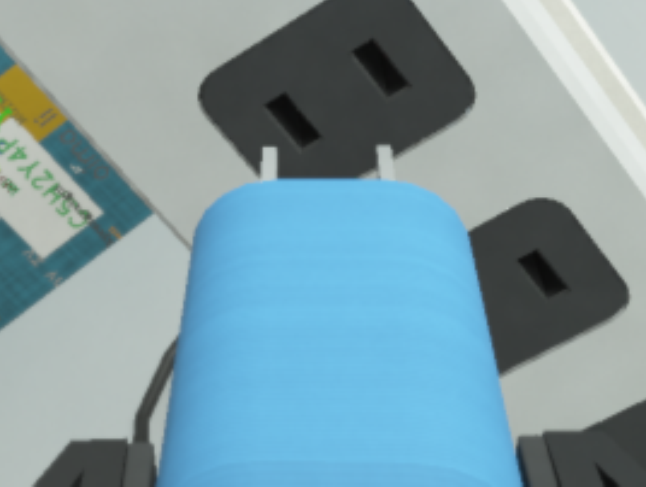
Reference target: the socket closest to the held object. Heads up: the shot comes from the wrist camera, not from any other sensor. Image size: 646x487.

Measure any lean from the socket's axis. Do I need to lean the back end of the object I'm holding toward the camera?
No.
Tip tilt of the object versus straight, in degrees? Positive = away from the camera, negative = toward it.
+2.5°
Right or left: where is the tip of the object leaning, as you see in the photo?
right
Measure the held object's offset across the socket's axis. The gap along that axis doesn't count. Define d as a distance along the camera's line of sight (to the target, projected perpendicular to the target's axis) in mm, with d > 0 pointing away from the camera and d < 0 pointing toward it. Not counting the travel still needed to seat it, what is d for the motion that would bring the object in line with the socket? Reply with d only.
-2.8
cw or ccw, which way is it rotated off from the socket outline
cw
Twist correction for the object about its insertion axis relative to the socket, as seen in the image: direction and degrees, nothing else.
counterclockwise 33.5°
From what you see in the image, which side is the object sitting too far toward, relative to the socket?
The left
